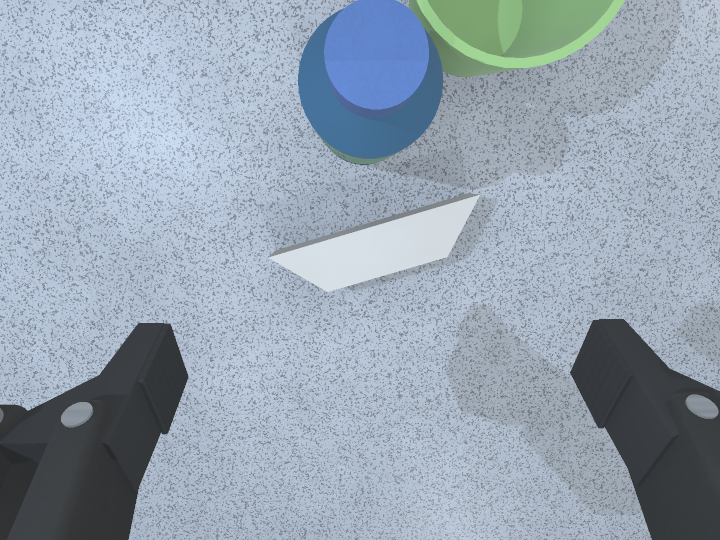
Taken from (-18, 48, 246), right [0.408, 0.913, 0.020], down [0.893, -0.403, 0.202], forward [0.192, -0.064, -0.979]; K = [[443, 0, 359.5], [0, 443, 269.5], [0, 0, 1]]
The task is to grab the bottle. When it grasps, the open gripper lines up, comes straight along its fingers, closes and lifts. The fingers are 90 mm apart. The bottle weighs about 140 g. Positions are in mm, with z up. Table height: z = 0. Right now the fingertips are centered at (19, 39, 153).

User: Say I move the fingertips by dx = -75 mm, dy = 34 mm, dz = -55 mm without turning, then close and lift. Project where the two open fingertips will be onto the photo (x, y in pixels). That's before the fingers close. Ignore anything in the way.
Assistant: (227, 31) and (517, 32)

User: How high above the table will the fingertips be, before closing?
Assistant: 97 mm

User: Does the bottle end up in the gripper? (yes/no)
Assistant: yes

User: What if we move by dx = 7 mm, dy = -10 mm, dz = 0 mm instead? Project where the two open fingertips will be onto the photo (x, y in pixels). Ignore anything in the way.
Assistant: (157, 392) and (550, 387)

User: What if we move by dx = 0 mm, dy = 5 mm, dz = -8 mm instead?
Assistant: (210, 330) and (581, 327)

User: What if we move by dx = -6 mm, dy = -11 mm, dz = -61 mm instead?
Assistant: (208, 282) and (459, 280)

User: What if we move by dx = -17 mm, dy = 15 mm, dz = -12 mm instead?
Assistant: (219, 246) and (589, 244)
